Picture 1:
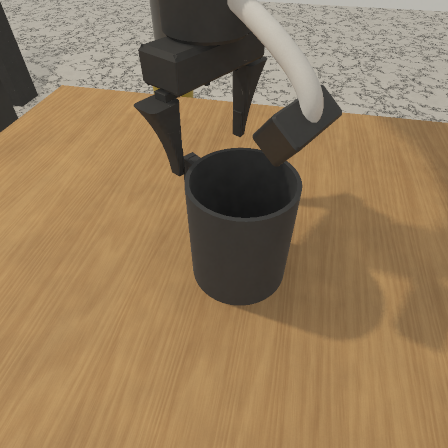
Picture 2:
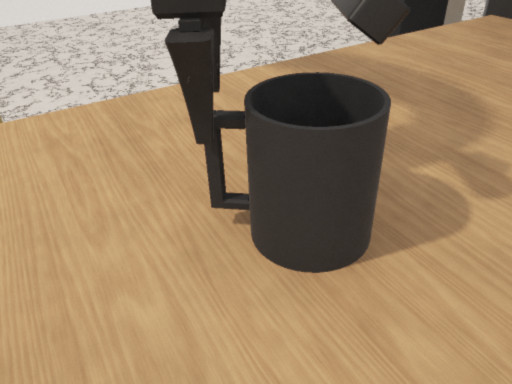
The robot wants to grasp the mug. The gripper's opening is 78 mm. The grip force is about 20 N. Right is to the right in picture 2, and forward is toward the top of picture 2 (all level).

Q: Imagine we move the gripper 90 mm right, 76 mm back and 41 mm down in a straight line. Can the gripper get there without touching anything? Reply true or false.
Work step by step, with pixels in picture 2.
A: Path of the gripper's tip: (209, 113) to (350, 222)
Height above the table: 77 mm to 36 mm
After 36 mm, a finger hits the mug at (257, 116).
Answer: false
